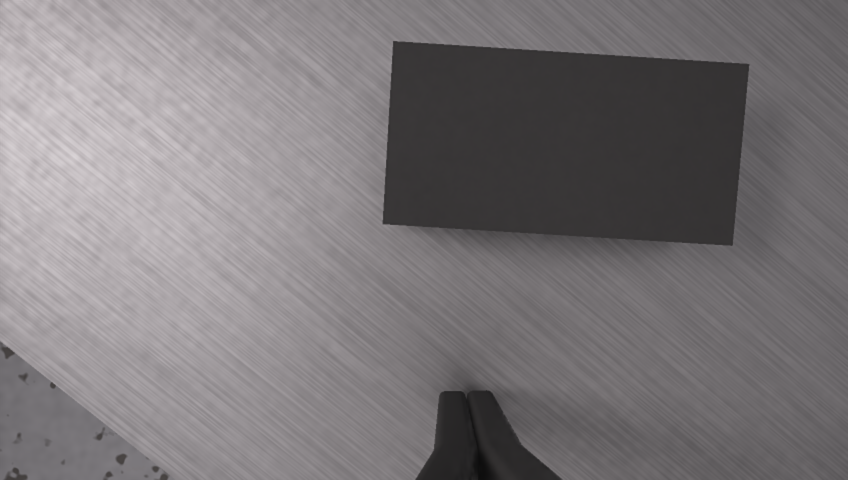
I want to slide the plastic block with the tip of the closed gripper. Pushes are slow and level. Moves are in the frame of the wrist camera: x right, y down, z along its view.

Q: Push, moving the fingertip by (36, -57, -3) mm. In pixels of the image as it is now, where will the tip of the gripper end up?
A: (618, 175)

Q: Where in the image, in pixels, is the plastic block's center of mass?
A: (551, 150)

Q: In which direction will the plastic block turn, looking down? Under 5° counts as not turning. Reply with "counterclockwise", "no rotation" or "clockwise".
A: counterclockwise
